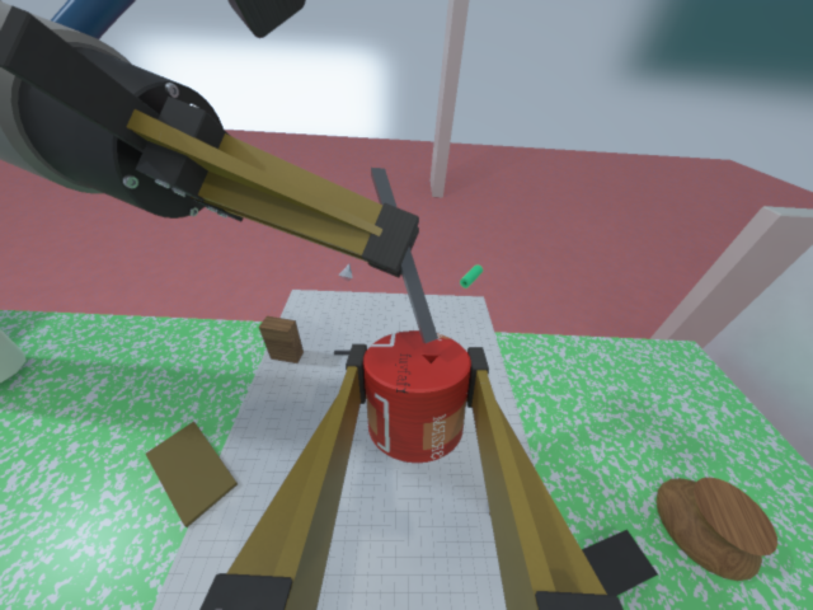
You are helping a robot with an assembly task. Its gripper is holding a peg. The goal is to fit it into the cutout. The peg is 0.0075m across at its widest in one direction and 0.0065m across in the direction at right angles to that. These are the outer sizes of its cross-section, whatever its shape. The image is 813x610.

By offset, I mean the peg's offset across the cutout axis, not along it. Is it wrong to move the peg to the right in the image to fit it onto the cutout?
No
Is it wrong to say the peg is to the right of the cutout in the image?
Yes
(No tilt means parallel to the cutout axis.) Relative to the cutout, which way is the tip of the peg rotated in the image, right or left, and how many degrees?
Right, 20 degrees
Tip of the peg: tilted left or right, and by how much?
Right by 20°
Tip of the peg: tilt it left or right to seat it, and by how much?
Left by 20°
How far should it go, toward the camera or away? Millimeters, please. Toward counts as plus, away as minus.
-2 mm
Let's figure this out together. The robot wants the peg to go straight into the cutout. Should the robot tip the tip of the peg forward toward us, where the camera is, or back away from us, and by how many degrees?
Back away from us, 26 degrees.
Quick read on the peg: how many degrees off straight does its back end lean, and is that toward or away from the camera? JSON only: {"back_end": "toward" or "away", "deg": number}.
{"back_end": "away", "deg": 26}
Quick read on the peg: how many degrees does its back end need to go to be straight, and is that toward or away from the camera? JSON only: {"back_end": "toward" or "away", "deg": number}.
{"back_end": "toward", "deg": 26}
